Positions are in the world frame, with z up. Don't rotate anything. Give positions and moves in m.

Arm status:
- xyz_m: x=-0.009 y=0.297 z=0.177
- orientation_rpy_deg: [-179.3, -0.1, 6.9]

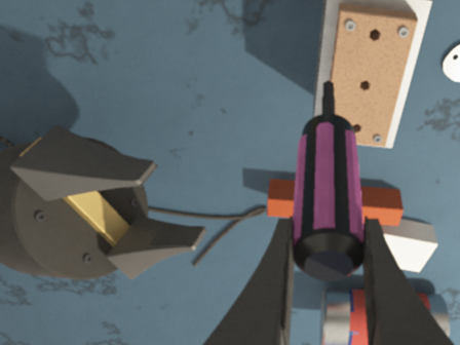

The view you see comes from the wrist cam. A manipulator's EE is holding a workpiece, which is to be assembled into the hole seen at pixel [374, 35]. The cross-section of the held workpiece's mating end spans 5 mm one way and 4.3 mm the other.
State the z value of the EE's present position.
0.177 m
